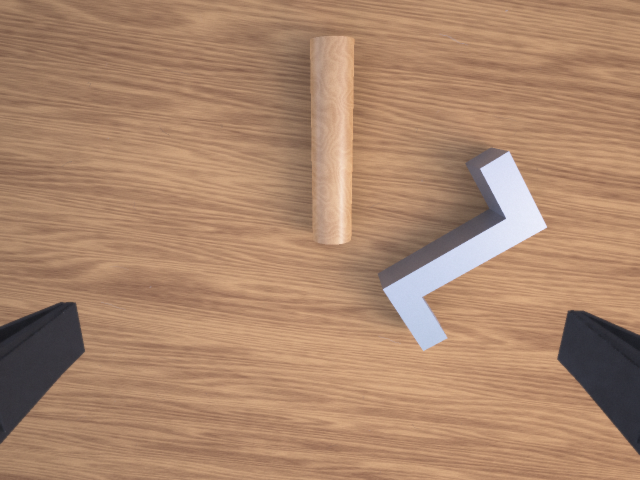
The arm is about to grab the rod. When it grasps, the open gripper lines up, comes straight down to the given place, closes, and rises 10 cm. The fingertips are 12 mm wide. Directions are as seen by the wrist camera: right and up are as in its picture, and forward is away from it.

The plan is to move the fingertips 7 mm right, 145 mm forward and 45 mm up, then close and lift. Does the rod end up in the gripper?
No.
